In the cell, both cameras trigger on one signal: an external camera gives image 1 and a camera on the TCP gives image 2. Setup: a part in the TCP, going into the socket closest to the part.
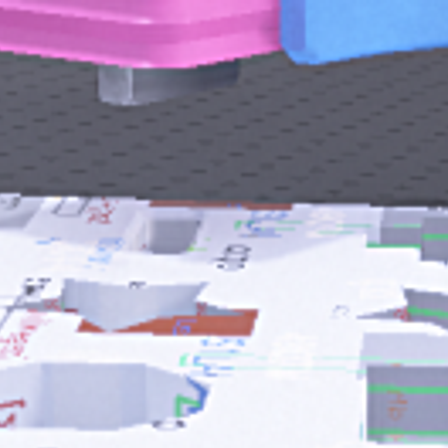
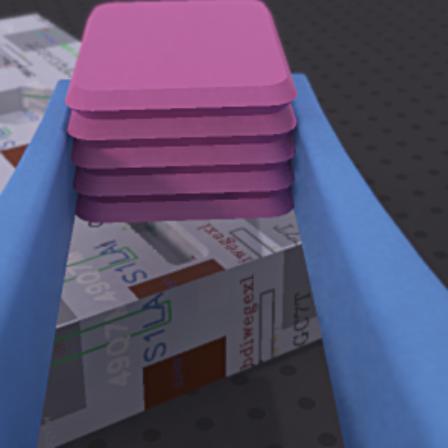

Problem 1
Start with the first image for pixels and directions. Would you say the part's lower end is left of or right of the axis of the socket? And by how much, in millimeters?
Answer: 1.2 mm right
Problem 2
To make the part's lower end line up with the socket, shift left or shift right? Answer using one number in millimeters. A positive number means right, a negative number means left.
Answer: -1.2
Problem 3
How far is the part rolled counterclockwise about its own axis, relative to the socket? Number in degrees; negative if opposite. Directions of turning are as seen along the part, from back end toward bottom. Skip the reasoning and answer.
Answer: -30
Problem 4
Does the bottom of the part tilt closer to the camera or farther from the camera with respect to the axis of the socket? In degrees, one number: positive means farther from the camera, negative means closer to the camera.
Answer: 0
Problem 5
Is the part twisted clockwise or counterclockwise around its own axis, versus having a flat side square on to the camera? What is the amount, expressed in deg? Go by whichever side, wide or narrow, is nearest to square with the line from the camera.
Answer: 36° clockwise
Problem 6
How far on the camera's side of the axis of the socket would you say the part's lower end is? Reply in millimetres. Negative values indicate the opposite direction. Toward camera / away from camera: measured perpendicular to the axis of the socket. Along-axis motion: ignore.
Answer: -10.8
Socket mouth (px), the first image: [163, 230]
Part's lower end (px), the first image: [170, 92]
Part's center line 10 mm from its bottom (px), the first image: [168, 8]
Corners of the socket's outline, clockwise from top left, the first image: [146, 210], [202, 211], [182, 252], [122, 251]
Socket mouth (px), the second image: [159, 230]
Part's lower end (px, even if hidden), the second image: [184, 185]
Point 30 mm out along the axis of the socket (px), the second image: [154, 90]
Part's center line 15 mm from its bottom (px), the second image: [182, 110]
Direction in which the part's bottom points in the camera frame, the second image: [0.02, 0.92, 0.40]
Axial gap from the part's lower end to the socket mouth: 14.7 mm
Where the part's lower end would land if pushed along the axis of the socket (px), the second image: [186, 254]
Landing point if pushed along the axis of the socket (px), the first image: [173, 213]
